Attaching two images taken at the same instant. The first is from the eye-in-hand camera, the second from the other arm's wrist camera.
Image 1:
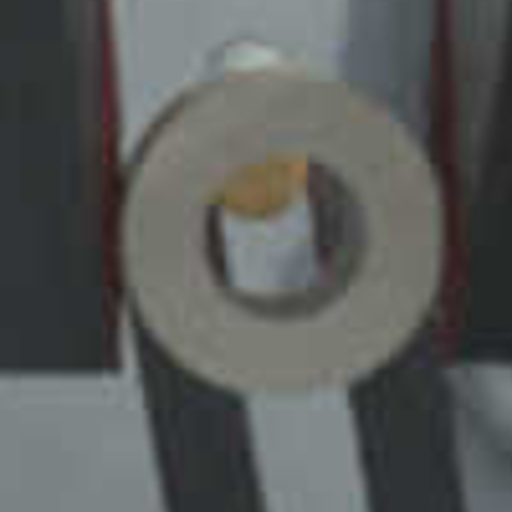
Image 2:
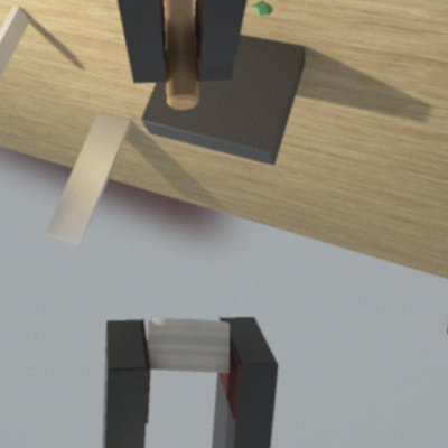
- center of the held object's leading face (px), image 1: (268,217)
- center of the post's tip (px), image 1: (255,171)
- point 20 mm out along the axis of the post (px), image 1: (257,192)
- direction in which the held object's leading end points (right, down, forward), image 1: [-0.09, -0.23, 0.97]
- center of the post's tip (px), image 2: (183,104)
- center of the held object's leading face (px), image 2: (189,321)
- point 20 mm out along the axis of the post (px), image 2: (185,163)
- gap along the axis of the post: 6.58 cm
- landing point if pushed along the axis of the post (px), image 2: (180,108)
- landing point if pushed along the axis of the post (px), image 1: (258,140)

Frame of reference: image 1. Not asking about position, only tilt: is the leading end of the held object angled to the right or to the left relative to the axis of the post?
left

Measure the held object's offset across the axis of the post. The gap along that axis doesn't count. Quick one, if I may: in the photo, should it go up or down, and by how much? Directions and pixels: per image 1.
Down, 3.1 mm

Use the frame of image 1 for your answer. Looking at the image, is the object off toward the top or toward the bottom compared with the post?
It's off toward the top of the image.

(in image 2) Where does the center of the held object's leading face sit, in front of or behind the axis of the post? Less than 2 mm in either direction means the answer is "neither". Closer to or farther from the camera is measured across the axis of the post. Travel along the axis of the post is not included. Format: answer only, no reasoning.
behind

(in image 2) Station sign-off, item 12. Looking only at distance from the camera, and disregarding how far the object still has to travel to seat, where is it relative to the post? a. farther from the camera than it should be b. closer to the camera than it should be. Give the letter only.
a
